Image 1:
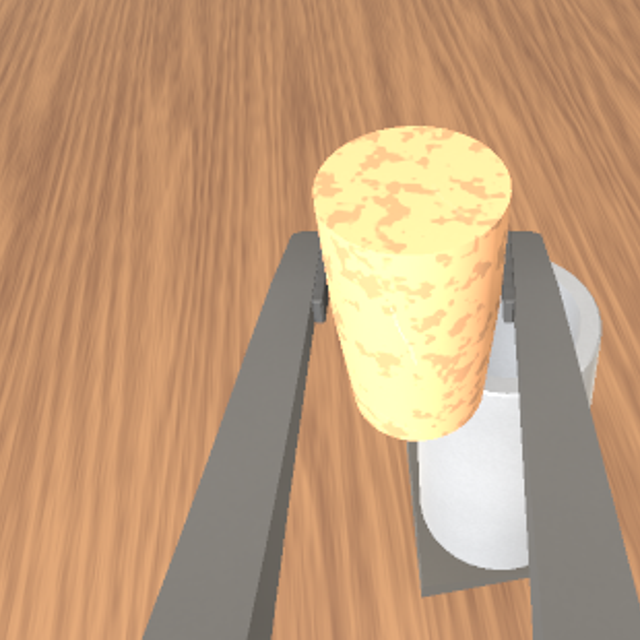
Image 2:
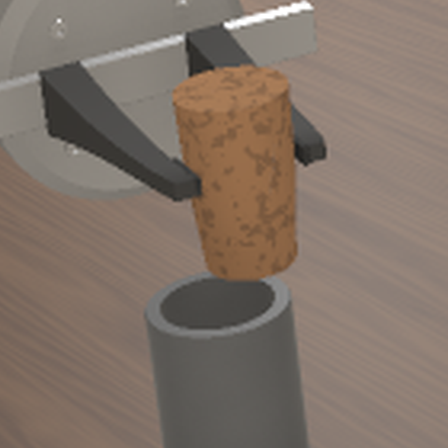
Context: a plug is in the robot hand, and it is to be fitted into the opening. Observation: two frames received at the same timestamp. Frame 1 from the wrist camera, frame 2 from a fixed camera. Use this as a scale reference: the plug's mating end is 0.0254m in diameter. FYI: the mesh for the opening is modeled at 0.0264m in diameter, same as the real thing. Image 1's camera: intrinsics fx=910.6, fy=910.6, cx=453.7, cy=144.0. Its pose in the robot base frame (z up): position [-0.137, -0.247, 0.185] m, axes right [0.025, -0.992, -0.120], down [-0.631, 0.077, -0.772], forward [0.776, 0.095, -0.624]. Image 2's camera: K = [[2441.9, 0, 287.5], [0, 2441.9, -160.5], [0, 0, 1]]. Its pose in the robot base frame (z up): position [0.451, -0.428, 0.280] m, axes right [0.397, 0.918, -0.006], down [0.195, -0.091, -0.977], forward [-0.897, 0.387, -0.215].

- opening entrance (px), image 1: (507, 317)
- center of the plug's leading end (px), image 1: (419, 384)
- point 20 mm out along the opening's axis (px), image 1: (511, 235)
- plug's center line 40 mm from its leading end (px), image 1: (413, 202)
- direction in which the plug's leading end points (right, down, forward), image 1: [0.00, 0.79, 0.61]
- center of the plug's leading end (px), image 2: (251, 259)
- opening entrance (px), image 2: (217, 302)
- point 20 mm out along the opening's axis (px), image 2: (207, 221)
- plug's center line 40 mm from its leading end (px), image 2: (231, 101)
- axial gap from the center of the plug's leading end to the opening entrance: 0 mm
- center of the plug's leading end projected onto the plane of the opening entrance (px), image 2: (251, 260)
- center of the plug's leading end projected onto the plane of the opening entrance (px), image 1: (419, 385)
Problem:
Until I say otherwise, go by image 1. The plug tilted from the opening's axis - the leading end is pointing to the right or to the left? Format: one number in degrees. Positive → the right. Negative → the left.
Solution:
0
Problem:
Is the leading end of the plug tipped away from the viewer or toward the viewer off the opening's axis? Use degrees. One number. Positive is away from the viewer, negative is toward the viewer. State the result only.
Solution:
0
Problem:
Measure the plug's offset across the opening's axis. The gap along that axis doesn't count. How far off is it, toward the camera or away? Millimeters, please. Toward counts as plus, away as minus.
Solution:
+15 mm
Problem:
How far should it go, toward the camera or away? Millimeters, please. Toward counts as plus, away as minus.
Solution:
-15 mm
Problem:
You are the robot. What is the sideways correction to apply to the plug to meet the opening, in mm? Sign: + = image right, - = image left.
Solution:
+15 mm
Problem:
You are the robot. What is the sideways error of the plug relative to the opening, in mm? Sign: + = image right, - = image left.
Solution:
-15 mm
